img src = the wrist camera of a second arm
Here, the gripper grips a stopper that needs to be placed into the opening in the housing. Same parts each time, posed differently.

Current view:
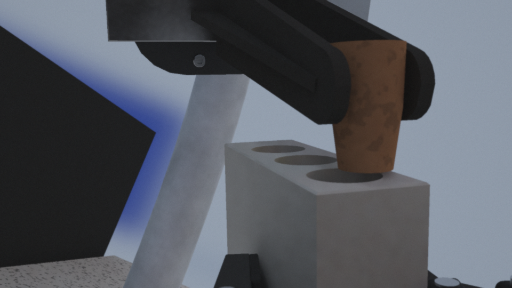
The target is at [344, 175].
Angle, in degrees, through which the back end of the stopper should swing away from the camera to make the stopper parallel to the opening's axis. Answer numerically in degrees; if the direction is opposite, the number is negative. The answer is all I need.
0.0
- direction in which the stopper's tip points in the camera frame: [0.02, 0.99, 0.13]

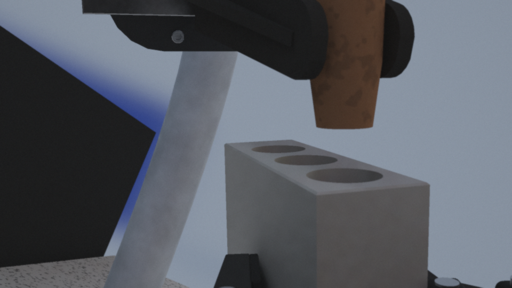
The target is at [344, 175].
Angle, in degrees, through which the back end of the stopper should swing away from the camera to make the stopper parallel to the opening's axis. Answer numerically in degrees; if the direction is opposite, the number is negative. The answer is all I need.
0.0
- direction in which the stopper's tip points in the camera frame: [0.02, 0.99, 0.13]

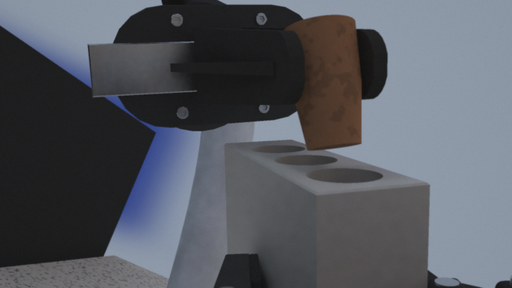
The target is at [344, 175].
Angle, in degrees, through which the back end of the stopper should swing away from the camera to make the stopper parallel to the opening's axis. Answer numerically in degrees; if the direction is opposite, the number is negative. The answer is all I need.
-11.7
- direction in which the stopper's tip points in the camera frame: [0.11, 0.99, -0.09]

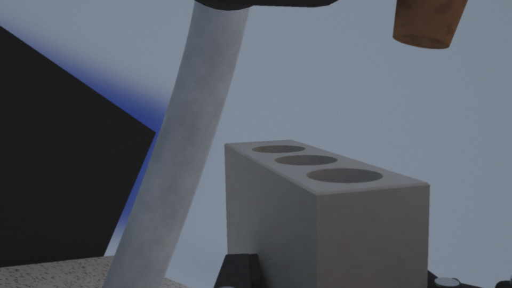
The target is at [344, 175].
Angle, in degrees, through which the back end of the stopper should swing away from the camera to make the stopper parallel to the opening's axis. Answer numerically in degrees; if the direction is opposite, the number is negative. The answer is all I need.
-8.0
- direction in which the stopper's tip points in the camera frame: [-0.23, 0.97, 0.05]

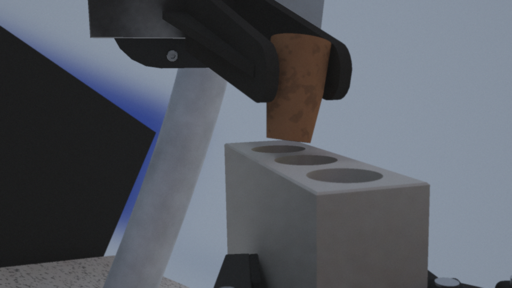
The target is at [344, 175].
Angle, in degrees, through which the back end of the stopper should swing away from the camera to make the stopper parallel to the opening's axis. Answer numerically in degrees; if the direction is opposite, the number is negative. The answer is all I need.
-8.2
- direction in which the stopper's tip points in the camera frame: [-0.12, 0.99, 0.00]

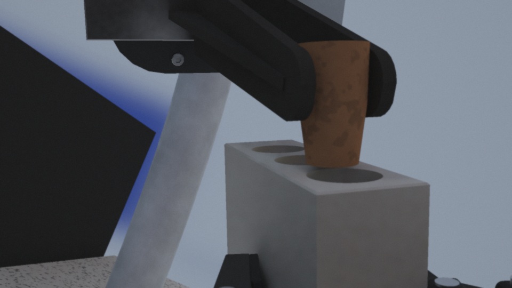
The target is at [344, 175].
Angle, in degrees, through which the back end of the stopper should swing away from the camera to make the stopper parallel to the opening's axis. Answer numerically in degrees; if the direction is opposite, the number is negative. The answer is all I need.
0.0
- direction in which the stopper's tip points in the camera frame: [0.02, 0.99, 0.13]

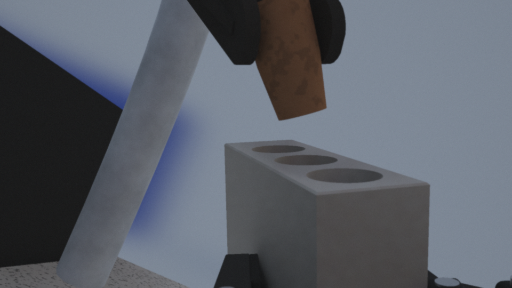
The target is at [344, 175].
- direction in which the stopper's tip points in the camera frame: [0.26, 0.96, 0.10]

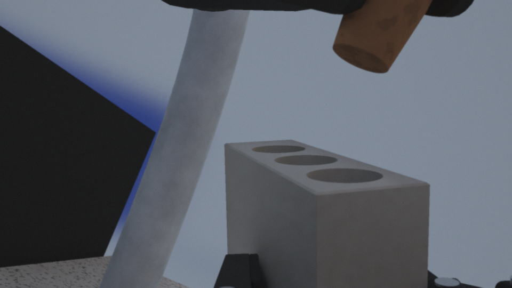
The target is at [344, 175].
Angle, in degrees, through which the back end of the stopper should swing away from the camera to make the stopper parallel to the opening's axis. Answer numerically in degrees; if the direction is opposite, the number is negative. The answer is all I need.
-16.9
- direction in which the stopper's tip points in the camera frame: [-0.44, 0.90, -0.06]
